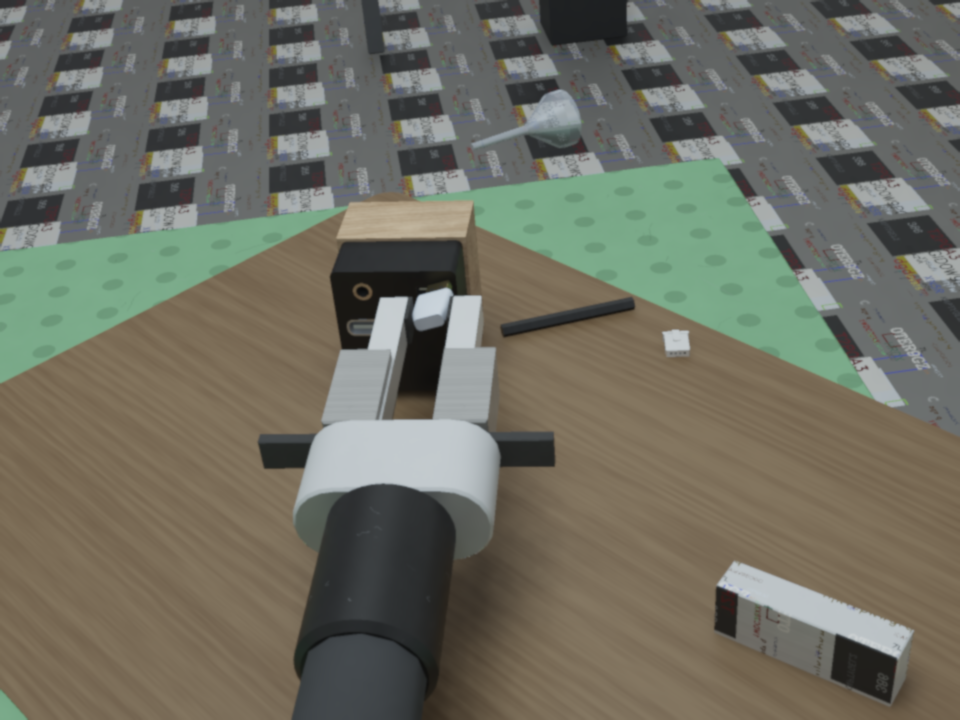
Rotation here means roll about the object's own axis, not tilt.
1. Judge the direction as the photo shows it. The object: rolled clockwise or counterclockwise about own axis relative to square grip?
Counterclockwise
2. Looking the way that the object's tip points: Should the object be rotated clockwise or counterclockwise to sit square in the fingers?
Clockwise
